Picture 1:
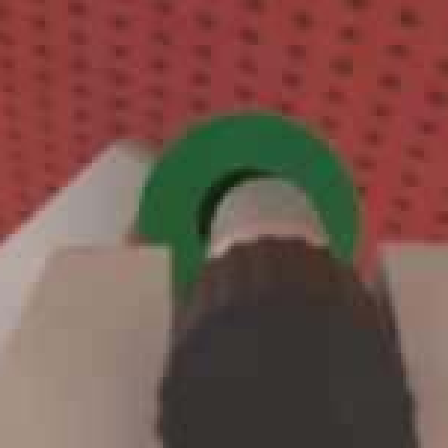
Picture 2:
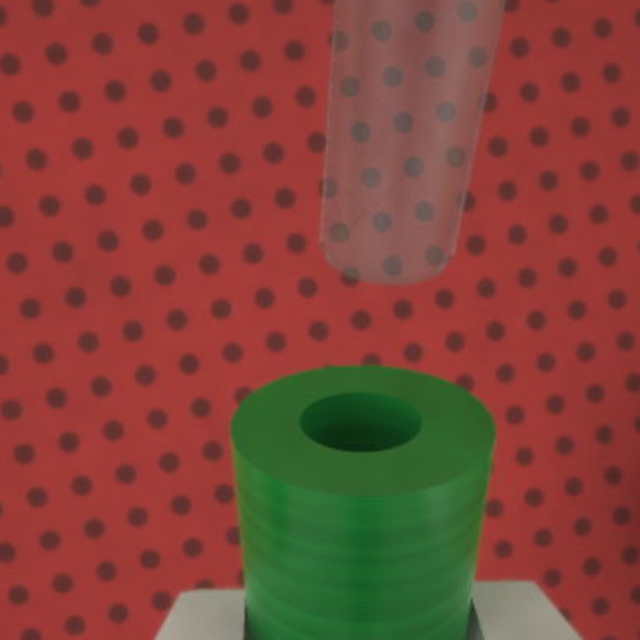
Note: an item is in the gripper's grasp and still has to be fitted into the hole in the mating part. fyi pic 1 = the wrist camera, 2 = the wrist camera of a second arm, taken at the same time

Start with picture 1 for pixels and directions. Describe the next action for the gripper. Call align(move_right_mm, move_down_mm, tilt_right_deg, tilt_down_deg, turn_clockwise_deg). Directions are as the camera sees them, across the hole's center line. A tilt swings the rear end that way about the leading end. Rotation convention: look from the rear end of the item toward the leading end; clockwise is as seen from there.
align(-0.9, -1.1, 2, -10, 0)

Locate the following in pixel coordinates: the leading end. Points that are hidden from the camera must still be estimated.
(266, 230)

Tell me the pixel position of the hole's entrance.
(249, 220)

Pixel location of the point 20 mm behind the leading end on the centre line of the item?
(271, 280)

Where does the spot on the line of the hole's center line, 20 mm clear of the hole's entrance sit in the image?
(259, 215)

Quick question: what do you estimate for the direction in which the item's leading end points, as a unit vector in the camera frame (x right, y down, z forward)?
[0.07, -0.03, 1.00]

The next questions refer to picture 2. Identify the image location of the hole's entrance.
(360, 420)

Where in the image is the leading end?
(384, 256)

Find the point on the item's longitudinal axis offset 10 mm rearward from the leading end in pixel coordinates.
(406, 93)

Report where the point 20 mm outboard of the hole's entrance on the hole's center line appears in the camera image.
(367, 141)

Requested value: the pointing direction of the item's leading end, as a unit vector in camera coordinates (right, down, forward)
[-0.02, 0.73, 0.68]

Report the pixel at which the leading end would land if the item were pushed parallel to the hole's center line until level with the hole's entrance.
(377, 422)

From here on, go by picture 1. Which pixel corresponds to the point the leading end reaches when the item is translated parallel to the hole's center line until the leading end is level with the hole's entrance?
(259, 232)

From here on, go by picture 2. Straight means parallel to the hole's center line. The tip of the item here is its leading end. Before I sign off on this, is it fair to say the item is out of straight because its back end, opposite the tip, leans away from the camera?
No
